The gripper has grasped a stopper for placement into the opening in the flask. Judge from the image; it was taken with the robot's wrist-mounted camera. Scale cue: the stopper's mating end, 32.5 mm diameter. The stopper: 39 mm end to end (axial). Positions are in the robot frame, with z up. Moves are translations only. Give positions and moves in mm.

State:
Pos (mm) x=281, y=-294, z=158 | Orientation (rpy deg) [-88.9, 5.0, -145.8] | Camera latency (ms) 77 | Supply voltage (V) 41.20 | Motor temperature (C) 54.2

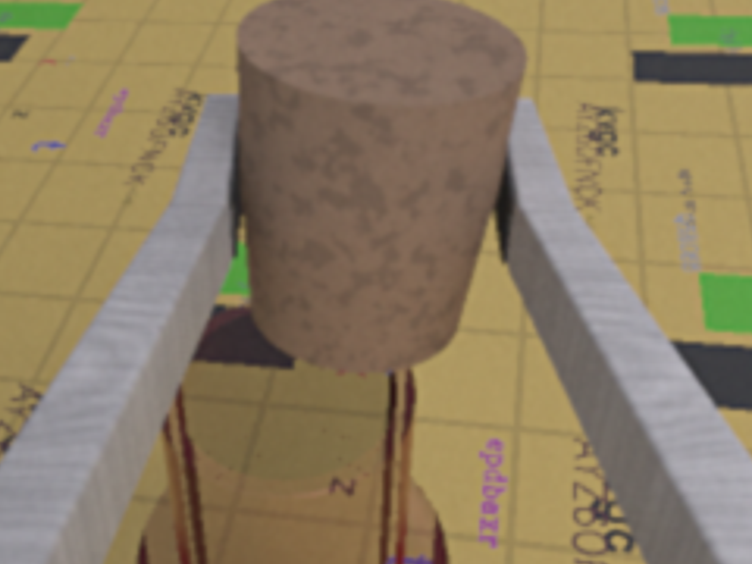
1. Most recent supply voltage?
41.20 V

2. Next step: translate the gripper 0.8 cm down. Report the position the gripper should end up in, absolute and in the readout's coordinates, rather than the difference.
x=281, y=-294, z=150
